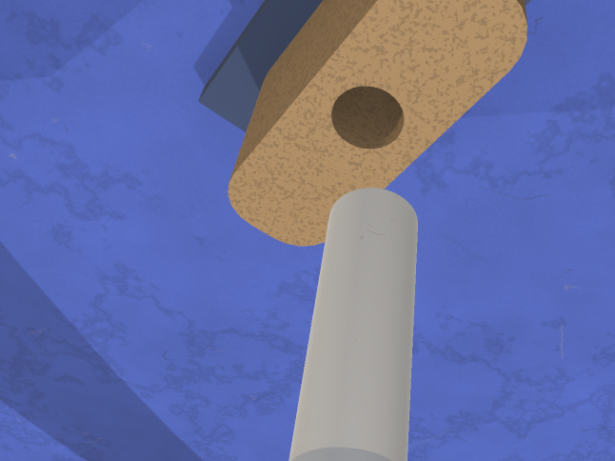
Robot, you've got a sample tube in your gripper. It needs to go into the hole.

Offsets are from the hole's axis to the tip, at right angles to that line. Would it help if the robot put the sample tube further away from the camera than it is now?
Yes

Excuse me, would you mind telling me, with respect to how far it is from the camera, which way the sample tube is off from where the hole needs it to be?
Too near the camera

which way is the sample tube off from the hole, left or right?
right

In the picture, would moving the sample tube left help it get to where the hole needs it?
Yes

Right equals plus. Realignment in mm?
-3.8 mm
